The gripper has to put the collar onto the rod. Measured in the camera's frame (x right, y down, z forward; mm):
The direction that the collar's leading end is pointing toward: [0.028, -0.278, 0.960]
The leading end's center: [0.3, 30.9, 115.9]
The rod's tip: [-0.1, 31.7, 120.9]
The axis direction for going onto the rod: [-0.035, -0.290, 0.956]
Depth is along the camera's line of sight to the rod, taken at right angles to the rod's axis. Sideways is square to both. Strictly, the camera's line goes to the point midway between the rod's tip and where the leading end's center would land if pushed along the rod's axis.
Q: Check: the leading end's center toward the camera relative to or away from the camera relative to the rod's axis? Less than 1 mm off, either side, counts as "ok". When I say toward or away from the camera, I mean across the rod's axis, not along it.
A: Toward
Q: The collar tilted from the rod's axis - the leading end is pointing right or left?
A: Right
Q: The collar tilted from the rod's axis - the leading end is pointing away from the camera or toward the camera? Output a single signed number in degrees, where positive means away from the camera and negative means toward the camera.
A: 1
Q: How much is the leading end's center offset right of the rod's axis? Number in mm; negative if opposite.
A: 0.4
